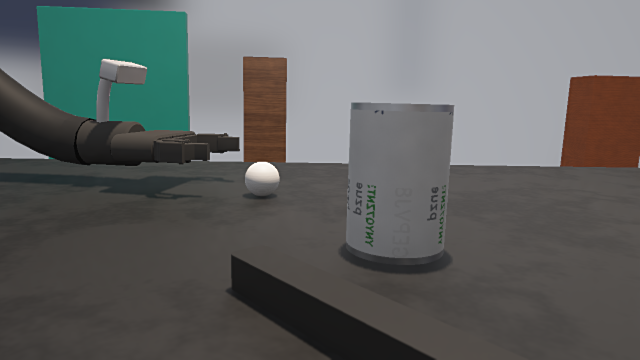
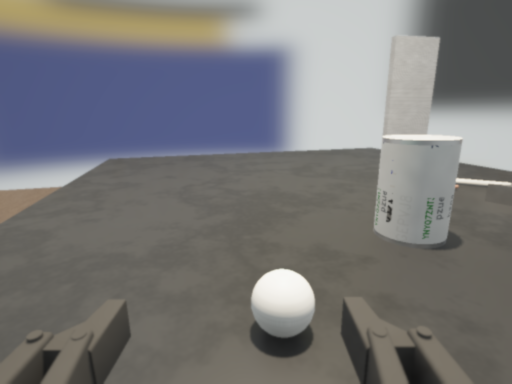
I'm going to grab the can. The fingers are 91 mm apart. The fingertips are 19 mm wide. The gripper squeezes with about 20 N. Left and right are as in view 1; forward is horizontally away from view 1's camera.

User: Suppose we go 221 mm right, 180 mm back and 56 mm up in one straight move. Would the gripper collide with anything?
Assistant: Yes
